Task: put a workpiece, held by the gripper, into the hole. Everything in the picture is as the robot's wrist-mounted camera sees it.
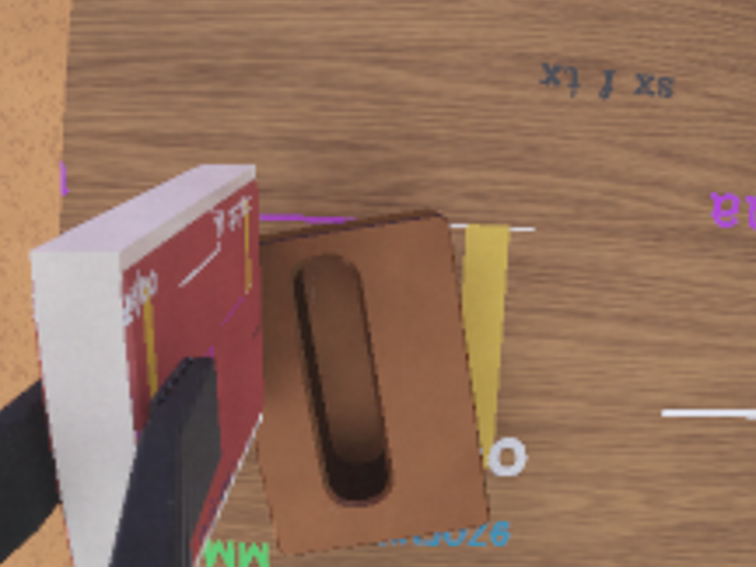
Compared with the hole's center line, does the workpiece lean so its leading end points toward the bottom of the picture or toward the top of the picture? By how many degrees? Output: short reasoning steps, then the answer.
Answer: Leading end at (231, 298)
50 mm back along its center line: (177, 366)
If it were straight, that would be at (191, 334)
The difference has a component of 32.1 px toward the bottom of the picture
At about 4.83 px/mm, that's 32.1 / 4.83 = 6.6 mm
Its tail end leans asin(6.6 / 50) = 8° that way, so its leading end points toward the top of the picture
Answer: up, 8°

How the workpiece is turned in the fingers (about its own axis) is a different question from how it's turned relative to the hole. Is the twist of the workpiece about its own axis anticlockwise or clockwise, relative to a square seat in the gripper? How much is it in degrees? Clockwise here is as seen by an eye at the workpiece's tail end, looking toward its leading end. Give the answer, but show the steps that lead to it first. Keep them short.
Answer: Across its leading end, its midline runs from (205, 297) to (257, 299)
Square in the fingers, that would run from (205, 297) to (257, 299)
So it's rolled about 0°
Answer: 0°

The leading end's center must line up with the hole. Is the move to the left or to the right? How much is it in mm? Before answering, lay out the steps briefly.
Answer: Leading end at (231, 298), hole at (341, 385)
Gap along the axis ≈ 12.0 mm
Pushed straight in, it lands at (238, 291)
Its miss has a component of 100.2 px to the left
Scale that way ≈ 3.6 px/mm
Offset = 100.2 / 3.6 = 27.8 mm
Answer: right, 27.8 mm

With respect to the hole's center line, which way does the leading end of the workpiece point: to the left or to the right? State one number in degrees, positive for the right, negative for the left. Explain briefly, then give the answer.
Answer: Leading end at (231, 298)
50 mm back along its center line: (177, 366)
If it were straight, that would be at (191, 334)
The difference has a component of 16.7 px to the left
At about 4.74 px/mm, that's 16.7 / 4.74 = 3.5 mm
Its tail end leans asin(3.5 / 50) = 4° that way, so its leading end points to the right
Answer: 4

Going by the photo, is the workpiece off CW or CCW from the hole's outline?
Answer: It's off 10° CW.

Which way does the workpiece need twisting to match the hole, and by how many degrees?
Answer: Counterclockwise, 10°

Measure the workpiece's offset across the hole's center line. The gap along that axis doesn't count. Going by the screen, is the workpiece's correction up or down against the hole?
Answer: The correction is down on the screen.

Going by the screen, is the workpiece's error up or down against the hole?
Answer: The error is up on the screen.
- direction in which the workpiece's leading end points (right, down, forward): [0.00, -0.29, 0.96]
